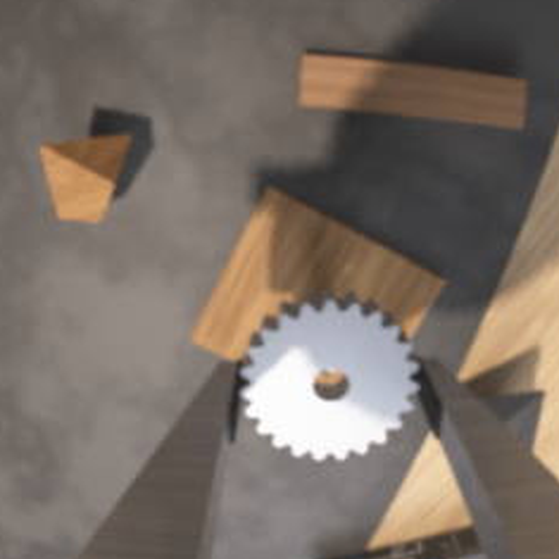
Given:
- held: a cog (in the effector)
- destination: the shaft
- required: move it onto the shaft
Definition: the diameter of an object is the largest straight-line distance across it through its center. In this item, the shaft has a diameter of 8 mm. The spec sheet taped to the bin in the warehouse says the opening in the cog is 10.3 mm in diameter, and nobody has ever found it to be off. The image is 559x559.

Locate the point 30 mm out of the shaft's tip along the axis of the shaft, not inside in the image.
(338, 418)

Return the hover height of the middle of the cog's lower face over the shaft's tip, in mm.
1.2

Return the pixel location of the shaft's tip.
(330, 365)

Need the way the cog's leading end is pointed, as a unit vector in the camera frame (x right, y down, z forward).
[0.00, -0.24, 0.97]

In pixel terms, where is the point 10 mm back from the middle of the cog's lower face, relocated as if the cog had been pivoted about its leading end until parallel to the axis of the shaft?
(330, 384)

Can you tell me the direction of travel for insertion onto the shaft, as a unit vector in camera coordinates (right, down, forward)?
[0.00, -0.24, 0.97]

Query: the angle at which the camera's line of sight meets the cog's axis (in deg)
26

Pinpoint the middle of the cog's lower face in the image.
(328, 368)

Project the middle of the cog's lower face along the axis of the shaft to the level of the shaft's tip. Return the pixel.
(328, 367)

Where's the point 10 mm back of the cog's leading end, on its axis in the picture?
(330, 384)
